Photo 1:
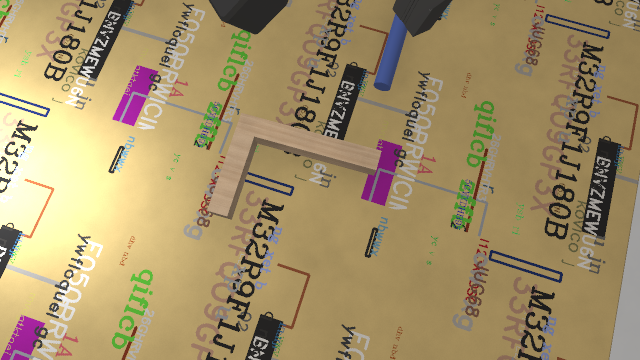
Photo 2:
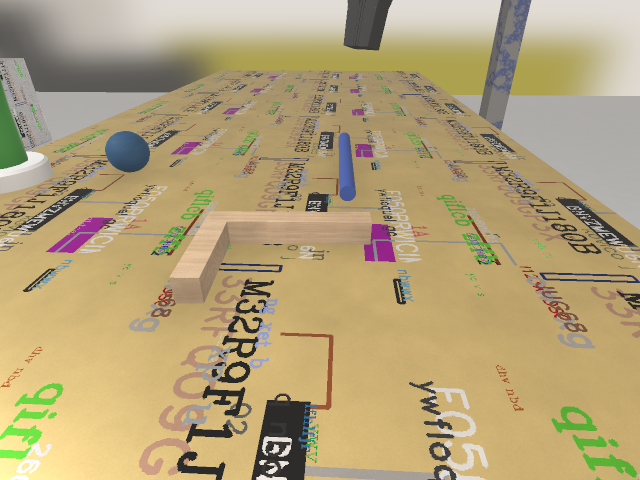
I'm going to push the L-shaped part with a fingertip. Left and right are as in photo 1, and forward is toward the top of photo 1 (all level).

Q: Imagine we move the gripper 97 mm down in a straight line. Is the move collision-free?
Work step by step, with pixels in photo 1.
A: Path of the gripper's tip: [411, 19] to [389, 84]
Height above the table: 137 mm to 40 mm
Nothing is in the way.
Answer: Yes
